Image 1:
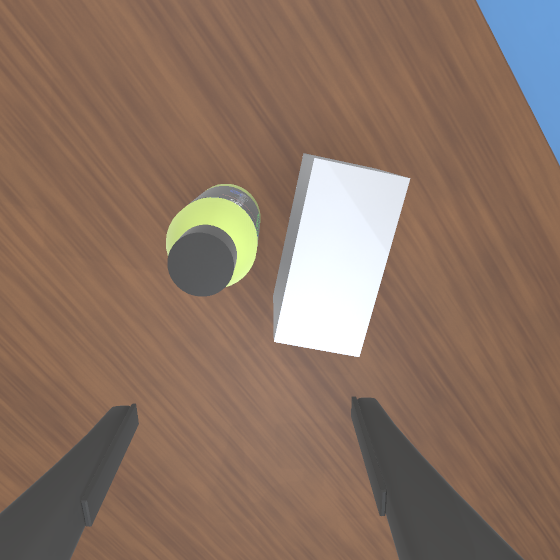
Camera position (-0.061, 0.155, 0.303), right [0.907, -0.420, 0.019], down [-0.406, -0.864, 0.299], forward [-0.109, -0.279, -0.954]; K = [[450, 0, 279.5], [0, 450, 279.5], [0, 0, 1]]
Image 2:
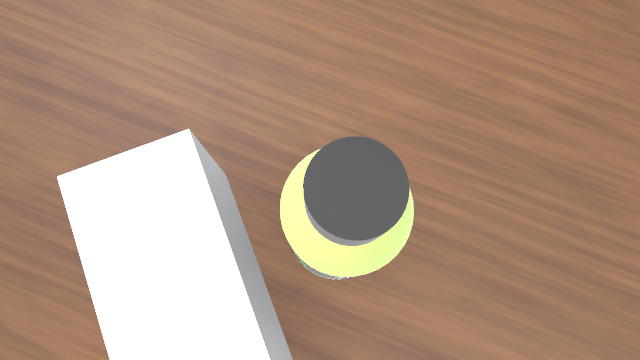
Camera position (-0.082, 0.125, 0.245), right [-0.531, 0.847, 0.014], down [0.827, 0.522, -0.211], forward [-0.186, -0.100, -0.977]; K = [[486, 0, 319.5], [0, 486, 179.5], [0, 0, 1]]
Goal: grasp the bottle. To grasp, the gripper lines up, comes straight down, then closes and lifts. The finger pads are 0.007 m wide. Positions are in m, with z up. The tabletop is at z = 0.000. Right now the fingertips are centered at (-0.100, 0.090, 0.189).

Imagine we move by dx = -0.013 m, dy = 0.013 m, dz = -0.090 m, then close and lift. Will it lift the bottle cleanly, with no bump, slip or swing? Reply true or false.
false

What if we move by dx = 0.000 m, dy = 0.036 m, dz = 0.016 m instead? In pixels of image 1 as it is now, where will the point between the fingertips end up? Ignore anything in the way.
(174, 329)

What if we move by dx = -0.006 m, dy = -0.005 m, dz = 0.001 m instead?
(235, 434)

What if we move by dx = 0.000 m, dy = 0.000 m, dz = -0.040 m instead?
(250, 349)

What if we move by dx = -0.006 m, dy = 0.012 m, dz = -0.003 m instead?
(208, 380)

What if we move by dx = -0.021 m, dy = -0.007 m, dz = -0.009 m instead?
(197, 434)

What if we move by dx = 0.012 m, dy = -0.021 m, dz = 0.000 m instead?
(310, 451)

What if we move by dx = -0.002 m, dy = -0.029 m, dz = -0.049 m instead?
(277, 398)
